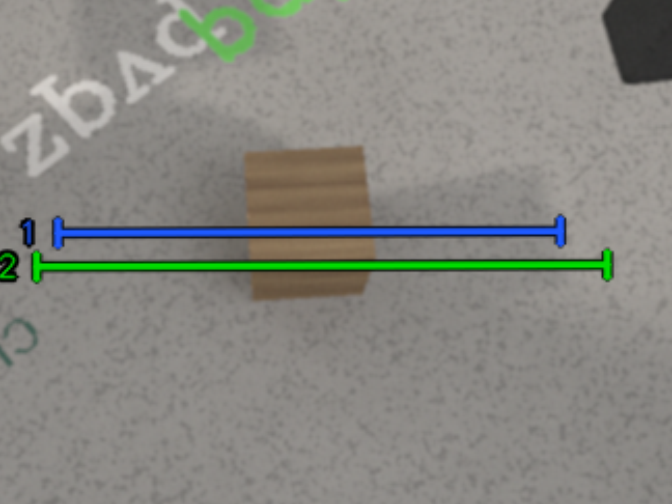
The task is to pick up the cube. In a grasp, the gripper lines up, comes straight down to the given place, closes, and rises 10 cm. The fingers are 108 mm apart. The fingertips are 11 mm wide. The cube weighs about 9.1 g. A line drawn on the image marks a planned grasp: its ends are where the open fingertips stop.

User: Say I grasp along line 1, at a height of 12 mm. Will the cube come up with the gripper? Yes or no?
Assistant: Yes
